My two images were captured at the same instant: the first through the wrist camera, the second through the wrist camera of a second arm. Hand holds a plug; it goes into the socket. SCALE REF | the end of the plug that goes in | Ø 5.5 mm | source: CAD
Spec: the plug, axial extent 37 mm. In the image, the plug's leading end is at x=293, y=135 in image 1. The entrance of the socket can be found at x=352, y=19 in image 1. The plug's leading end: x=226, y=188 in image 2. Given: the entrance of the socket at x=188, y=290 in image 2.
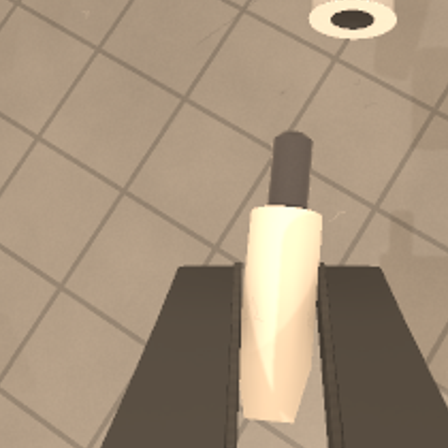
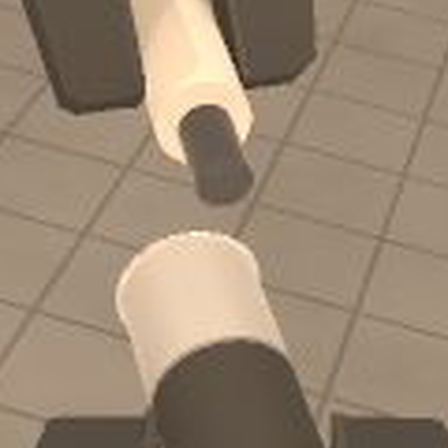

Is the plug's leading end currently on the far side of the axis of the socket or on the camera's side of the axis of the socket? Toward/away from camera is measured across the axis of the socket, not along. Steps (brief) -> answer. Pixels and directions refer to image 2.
Image 2: leading end at x=226, y=188, socket at x=188, y=290
Image 1: leading end at x=293, y=135, socket at x=352, y=19
Let g be the gap along the axis, d the offset away from image 2's camera, and s the offset to the right in image 2
s ≈ 6.1 mm
In image 2 it looks 7.6 mm out along the axis: 0.67 g - 0.74 d + 0.03 s = 7.6
In image 1 it looks 15.6 mm out along the axis: 0.89 g + 0.42 d - 0.16 s = 15.6
Solving: g = 16.4 mm, d = 4.8 mm
Answer: far side

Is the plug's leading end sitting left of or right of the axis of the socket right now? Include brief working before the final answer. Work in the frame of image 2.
Leading end at x=226, y=188, socket at x=188, y=290
Gap along the axis ≈ 16.3 mm
Pushed straight in, it lands at x=272, y=304
Its miss has a component of 74.3 px right
Scale that way ≈ 12.14 px/mm
Offset = 74.3 / 12.14 = 6.1 mm
Answer: right

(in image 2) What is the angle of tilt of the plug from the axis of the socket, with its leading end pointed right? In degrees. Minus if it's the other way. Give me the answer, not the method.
-2

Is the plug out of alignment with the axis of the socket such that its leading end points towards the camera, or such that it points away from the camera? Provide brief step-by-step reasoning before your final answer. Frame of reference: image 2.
Leading end at x=226, y=188
30 mm back along its center line: x=169, y=26
If it were straight, that would be at x=159, y=20
The difference has a component of 9.4 px away from the camera
At about 8.0 px/mm, that's 9.4 / 8.0 = 1.2 mm
Its tail end leans asin(1.2 / 30) = 2° that way, so its leading end points towards the camera
Answer: towards

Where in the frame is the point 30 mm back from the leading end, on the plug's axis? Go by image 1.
x=273, y=361

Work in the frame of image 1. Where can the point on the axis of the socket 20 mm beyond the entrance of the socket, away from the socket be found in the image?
x=348, y=157

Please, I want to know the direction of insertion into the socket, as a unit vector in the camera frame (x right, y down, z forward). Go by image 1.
[0.06, -0.95, 0.32]

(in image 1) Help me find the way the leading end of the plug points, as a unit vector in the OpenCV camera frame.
[0.10, -0.95, 0.29]

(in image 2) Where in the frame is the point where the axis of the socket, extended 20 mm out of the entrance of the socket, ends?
x=140, y=150

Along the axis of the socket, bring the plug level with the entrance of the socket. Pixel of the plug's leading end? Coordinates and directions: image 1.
x=299, y=26
